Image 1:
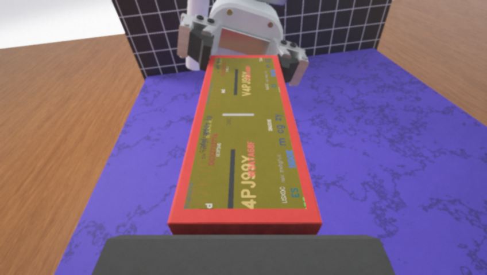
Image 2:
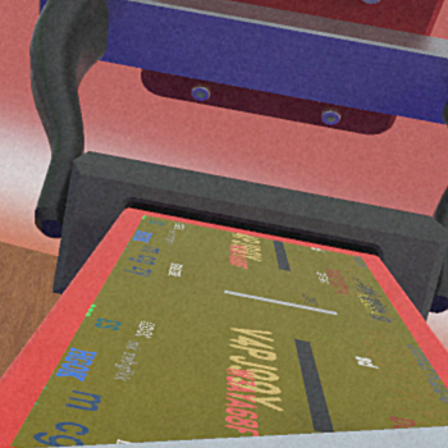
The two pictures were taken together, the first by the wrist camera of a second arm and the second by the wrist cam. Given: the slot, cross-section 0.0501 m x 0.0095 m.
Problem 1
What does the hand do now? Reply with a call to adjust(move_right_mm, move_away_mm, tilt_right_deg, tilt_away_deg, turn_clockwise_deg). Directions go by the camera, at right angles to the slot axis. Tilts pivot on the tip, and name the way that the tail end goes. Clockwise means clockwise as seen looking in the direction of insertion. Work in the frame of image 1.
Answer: adjust(-0.1, -0.1, 0, 0, 0)
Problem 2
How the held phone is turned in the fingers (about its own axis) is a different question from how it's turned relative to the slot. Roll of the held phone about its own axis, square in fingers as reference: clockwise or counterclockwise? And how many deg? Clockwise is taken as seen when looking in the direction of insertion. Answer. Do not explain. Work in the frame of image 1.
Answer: clockwise, 16 degrees
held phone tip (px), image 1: [244, 229]
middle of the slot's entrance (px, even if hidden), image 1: [244, 246]
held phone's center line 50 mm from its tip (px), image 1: [244, 129]
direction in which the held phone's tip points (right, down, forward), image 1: [0.00, 0.68, -0.73]
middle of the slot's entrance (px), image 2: [246, 248]
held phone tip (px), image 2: [246, 254]
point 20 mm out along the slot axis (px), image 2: [248, 268]
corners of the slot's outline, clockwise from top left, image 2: [125, 200], [380, 249], [368, 297], [116, 247]
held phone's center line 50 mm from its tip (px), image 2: [251, 318]
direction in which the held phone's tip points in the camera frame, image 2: [0.11, -0.27, 0.96]
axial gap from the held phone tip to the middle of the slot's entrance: 5.4 mm
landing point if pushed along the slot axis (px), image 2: [246, 249]
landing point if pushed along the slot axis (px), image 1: [245, 246]
